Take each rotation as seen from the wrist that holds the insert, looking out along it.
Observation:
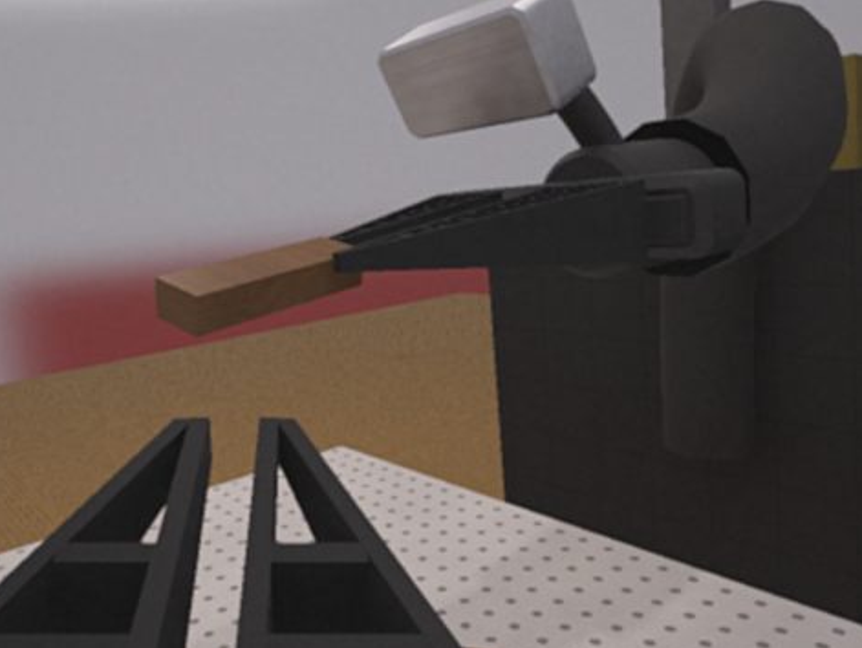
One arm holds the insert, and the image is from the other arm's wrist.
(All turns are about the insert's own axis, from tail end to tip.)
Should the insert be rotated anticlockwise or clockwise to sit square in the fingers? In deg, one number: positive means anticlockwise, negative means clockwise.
-16
